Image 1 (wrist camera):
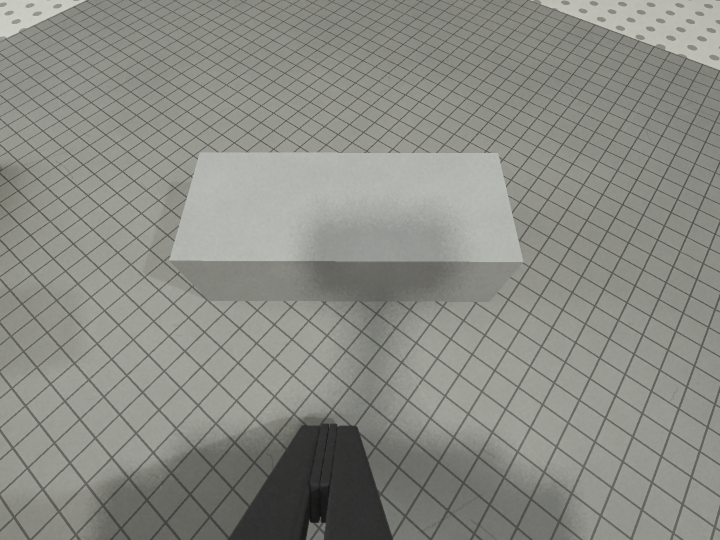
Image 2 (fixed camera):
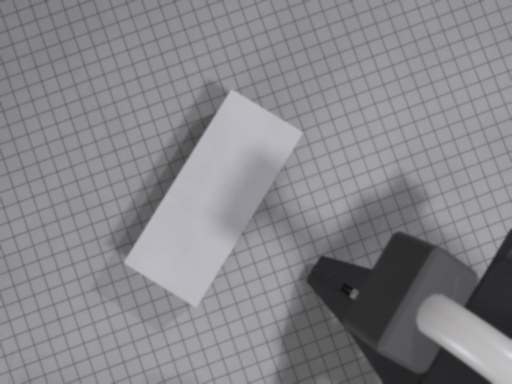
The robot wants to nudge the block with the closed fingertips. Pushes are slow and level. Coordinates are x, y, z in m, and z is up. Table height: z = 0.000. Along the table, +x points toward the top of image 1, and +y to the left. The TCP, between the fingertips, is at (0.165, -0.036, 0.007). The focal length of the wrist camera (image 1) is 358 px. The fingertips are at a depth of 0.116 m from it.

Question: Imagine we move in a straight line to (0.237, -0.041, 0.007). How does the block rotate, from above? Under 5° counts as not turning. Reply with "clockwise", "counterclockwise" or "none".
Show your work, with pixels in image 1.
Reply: The push goes from (329, 438) to (349, 248).
In image 1, it goes mostly up.
The center of mass is at (348, 229). Projected to the push's height, it's at (349, 243).
The push's line passes through the center of mass.
Pushing up, through the center of mass, slides it with almost no turn.
Answer: none
